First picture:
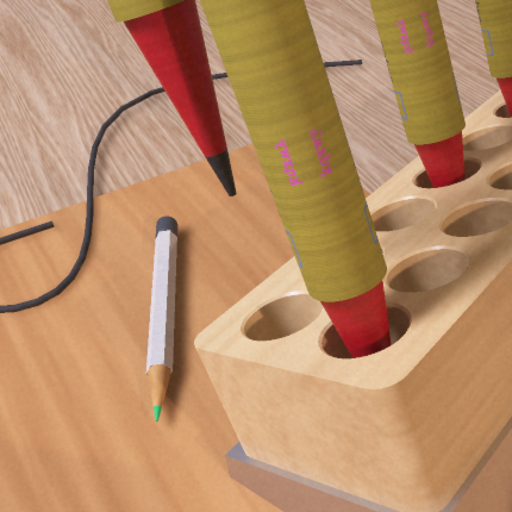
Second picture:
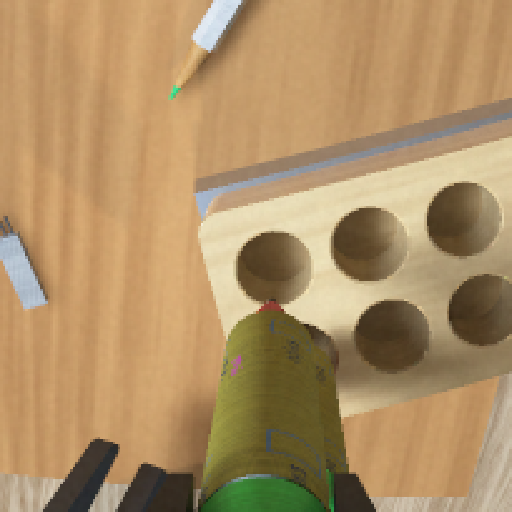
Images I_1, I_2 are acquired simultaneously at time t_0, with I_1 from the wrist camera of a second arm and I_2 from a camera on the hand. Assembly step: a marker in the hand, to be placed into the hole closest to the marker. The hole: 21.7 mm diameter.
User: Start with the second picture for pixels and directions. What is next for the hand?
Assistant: It's lined up and straight, so push it straight in.

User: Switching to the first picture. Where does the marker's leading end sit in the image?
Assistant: [232, 194]

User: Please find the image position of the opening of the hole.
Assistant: [282, 314]

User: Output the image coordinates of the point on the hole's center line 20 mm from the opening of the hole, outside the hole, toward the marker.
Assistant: [256, 248]

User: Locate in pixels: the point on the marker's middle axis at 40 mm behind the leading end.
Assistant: [166, 28]

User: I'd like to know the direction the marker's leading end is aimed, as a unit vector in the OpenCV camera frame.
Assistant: [0.29, 0.84, 0.46]

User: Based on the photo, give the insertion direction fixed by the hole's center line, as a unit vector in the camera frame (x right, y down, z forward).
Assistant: [0.29, 0.84, 0.46]

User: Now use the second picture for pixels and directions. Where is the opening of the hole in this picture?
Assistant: [274, 269]

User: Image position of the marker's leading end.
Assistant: [271, 301]

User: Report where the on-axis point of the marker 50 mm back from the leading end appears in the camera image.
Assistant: [269, 359]

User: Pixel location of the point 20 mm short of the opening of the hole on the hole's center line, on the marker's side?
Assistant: [274, 285]

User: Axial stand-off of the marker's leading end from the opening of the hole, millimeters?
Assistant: 35.4 mm

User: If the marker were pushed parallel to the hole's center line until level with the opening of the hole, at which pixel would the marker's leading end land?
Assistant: [272, 271]

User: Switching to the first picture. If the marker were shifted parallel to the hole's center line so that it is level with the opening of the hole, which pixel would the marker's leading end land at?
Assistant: [281, 316]

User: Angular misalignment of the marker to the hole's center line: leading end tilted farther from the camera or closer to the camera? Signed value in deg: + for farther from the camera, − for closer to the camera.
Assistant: 0
